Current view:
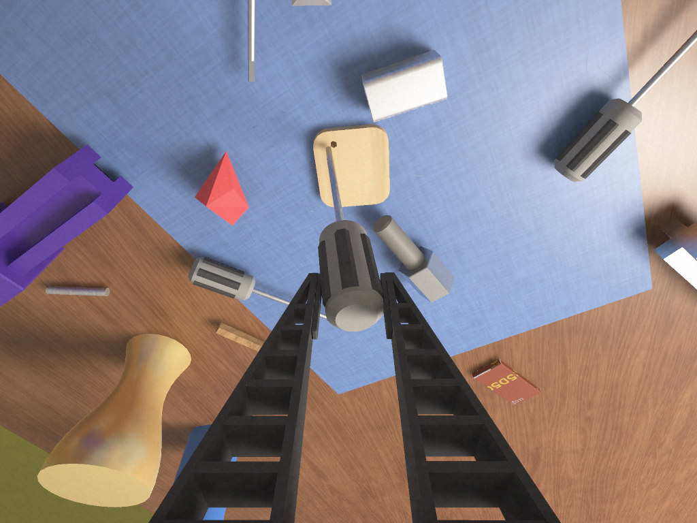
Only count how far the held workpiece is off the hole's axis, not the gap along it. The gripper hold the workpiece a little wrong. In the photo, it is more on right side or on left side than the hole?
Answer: Left side

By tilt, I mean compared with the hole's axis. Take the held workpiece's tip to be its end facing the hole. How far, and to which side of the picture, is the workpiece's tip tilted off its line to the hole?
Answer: 6° to the left

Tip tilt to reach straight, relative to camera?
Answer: 3° away from the camera.

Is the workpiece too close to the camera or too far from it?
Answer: Too far

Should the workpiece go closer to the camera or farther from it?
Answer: Closer

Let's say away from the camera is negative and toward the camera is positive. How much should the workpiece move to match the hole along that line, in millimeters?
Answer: +2 mm
